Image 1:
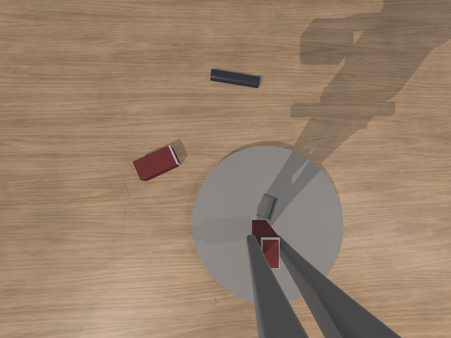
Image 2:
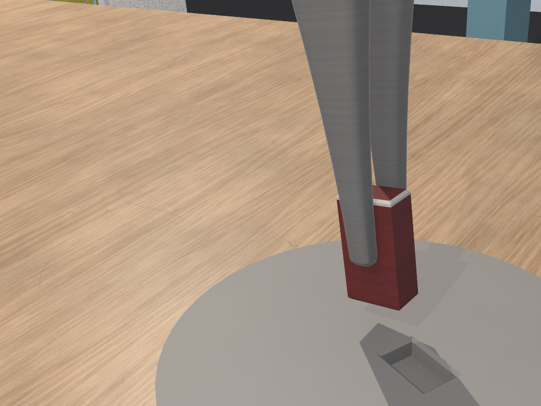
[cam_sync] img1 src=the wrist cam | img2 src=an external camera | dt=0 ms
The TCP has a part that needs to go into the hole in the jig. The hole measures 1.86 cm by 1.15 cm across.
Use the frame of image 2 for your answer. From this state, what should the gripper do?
Tilt the part's tail end 5° right and 6° closer to the camera, pivoting on its tip. Twist it 21° clockwise, as seen from its tail end. Shift the part 10 mm right and 18 mm closer to the camera. Then guide it straight in.
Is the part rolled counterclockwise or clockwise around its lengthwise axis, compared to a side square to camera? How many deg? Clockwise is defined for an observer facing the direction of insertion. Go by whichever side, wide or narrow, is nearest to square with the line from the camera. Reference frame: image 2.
34° clockwise
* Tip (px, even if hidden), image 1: x=258, y=231
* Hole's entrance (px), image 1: x=267, y=206
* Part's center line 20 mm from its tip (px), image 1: x=264, y=242
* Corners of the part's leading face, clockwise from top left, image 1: x=252, y=220, x=264, y=220, x=264, y=241, x=252, y=241
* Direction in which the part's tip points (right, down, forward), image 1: [0.00, 0.00, 1.00]
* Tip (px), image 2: x=382, y=297
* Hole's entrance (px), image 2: x=417, y=363
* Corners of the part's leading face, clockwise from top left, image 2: x=351, y=298, x=368, y=285, x=414, y=296, x=399, y=310
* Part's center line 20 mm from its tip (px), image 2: x=377, y=236
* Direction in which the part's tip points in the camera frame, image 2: [0.14, 0.93, 0.35]
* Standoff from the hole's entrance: 10 mm
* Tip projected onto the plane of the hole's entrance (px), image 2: x=383, y=323
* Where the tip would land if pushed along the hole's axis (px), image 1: x=255, y=228
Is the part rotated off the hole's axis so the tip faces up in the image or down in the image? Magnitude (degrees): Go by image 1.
7° up
